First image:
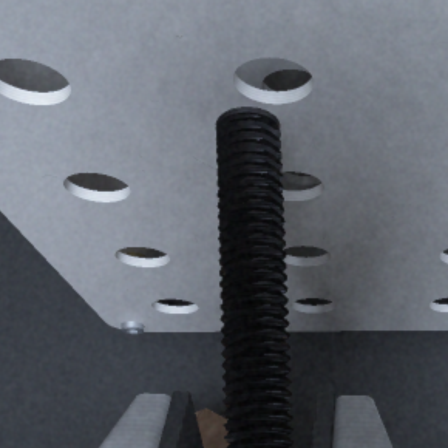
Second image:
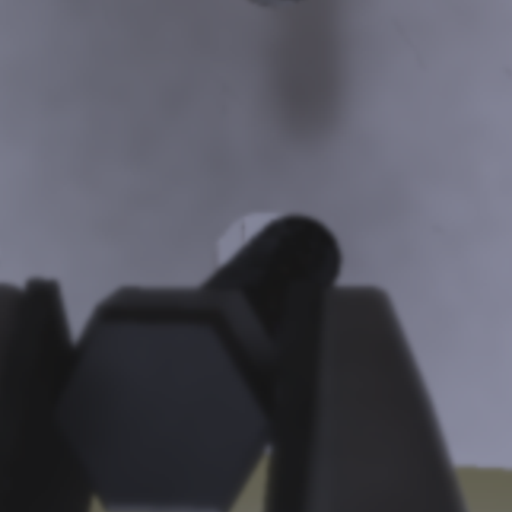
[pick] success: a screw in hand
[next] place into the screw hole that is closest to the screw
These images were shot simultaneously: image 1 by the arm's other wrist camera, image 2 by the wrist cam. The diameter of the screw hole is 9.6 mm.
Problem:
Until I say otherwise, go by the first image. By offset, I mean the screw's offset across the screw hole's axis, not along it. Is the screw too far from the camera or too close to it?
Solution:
Too far from the camera, by 2 mm.
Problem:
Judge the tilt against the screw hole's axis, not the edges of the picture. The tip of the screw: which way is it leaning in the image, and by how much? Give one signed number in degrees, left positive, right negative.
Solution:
3°
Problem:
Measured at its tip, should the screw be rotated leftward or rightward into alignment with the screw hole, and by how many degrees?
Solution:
Rightward, 3°
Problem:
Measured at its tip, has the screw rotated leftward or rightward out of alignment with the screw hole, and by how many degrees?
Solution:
Leftward, 3°
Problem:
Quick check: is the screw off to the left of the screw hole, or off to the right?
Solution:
It's off to the left.
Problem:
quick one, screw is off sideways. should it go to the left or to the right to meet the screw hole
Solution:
to the right
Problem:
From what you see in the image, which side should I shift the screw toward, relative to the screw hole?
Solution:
The right
